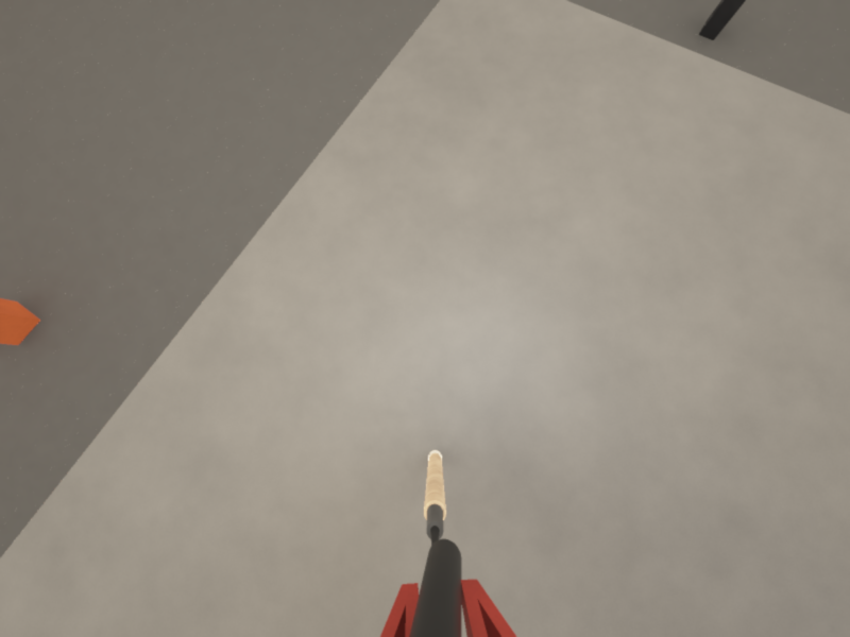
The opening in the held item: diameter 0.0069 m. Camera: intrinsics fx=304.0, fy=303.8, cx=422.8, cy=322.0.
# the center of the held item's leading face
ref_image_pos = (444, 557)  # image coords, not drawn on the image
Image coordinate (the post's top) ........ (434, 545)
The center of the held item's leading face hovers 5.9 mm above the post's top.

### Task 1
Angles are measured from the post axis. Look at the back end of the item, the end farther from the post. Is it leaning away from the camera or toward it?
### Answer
Toward it

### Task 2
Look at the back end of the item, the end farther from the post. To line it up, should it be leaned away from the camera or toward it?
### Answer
Away

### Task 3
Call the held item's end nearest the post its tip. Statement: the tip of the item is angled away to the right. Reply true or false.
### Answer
true

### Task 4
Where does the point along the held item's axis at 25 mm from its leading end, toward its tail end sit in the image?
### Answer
(438, 616)

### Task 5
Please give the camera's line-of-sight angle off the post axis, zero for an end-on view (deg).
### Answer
24 degrees

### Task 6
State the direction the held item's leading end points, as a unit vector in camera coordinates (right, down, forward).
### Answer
[0.12, 0.27, 0.95]

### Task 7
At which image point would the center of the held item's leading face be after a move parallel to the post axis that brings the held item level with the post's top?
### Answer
(444, 546)

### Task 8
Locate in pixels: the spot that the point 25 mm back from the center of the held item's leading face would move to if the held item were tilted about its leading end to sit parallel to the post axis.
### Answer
(448, 628)
